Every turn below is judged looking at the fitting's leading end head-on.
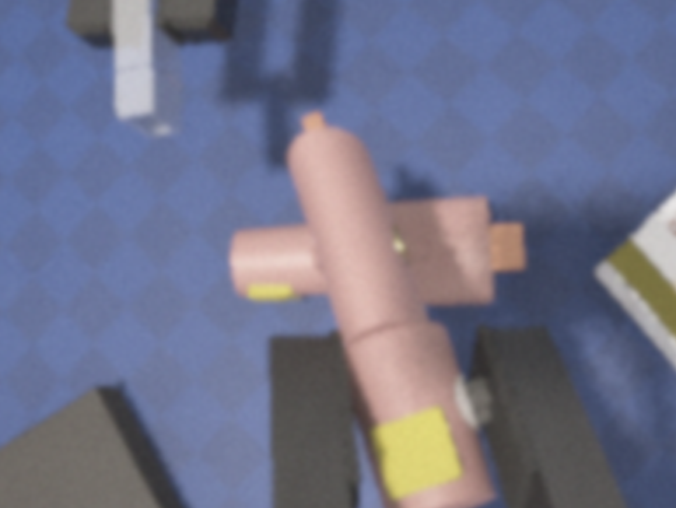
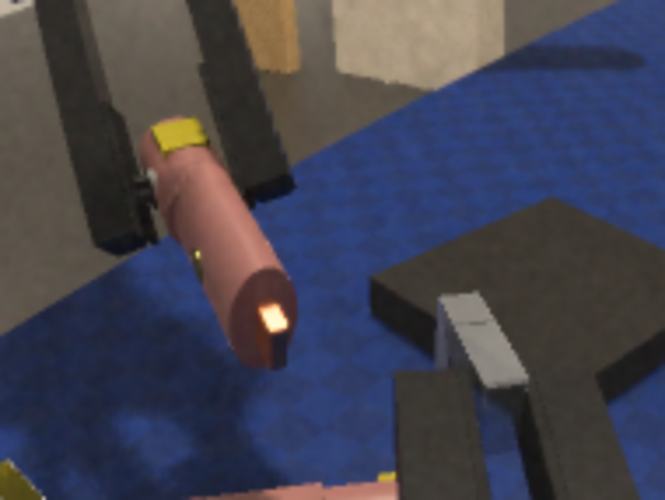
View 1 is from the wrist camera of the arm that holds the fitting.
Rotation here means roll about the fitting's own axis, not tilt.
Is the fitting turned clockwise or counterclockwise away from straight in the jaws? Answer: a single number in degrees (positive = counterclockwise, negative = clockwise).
-20
